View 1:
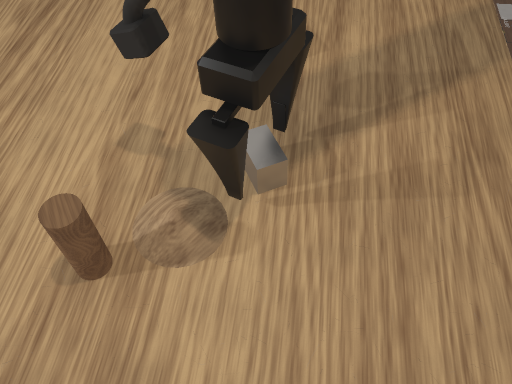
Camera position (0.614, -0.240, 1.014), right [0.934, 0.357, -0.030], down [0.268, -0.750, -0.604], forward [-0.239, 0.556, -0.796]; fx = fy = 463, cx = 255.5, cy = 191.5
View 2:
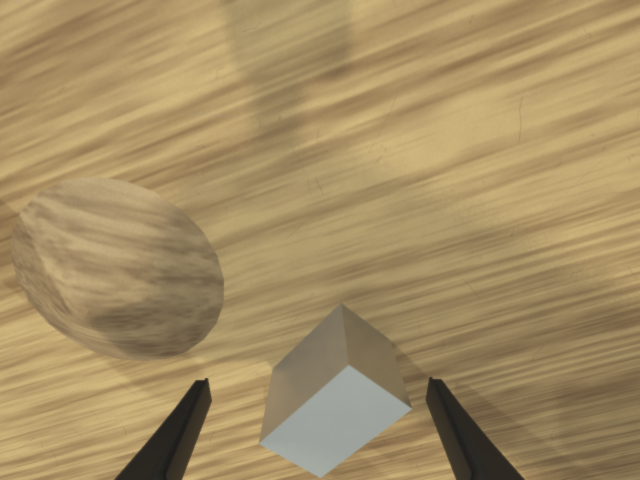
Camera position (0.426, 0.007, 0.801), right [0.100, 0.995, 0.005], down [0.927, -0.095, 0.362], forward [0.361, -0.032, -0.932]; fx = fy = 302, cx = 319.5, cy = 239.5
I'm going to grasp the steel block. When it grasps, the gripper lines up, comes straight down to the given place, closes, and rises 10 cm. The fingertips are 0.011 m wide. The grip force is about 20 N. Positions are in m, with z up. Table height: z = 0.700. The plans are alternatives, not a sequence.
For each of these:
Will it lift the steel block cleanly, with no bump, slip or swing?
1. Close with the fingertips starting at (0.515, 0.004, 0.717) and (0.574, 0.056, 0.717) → No
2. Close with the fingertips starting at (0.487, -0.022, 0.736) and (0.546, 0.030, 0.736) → No
